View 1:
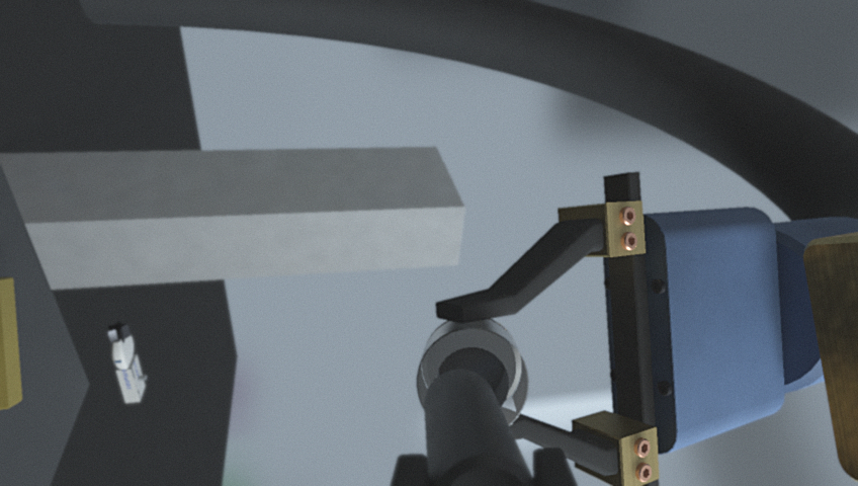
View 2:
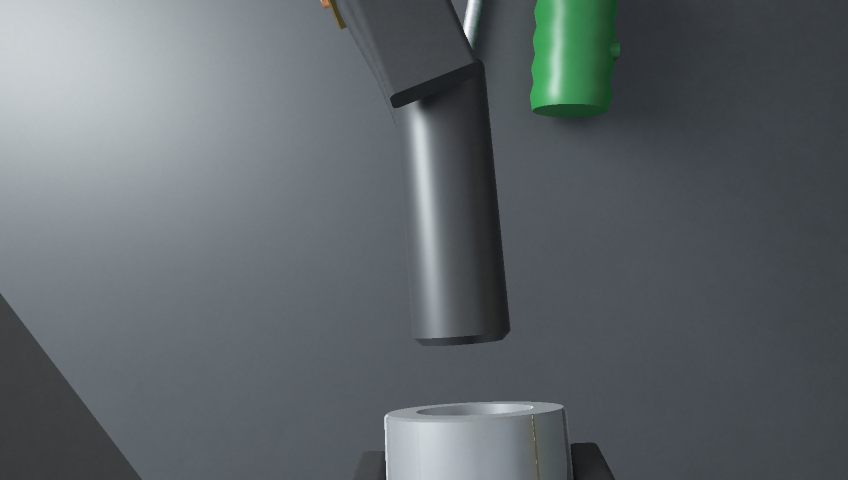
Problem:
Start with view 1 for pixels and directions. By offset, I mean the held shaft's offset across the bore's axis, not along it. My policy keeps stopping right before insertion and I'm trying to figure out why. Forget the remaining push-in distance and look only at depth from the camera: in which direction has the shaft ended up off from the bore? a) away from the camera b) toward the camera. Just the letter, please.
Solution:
a
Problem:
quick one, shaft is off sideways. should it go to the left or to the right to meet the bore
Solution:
to the right
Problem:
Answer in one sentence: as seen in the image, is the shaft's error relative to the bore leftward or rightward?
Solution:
Its error is leftward.
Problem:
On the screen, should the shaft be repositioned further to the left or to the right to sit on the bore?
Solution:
It should be repositioned further to the right.
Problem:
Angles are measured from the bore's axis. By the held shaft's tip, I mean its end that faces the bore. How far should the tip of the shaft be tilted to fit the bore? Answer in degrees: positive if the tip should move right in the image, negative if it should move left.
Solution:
+5°
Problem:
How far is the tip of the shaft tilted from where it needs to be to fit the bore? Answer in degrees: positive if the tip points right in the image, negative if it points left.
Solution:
-5°
